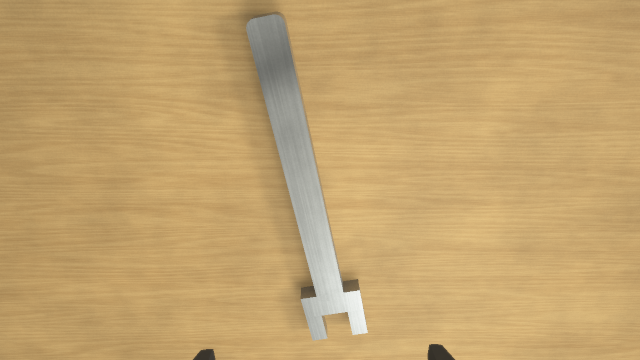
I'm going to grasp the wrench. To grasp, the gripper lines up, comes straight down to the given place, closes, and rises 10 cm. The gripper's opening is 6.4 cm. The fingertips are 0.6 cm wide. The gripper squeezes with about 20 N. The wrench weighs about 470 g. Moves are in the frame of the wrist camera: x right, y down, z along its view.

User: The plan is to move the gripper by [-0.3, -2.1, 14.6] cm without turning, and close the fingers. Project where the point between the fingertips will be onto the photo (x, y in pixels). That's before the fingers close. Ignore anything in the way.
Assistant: [315, 225]

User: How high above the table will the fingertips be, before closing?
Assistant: 0.7 cm

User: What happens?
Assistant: It's held firmly, and lifts cleanly.
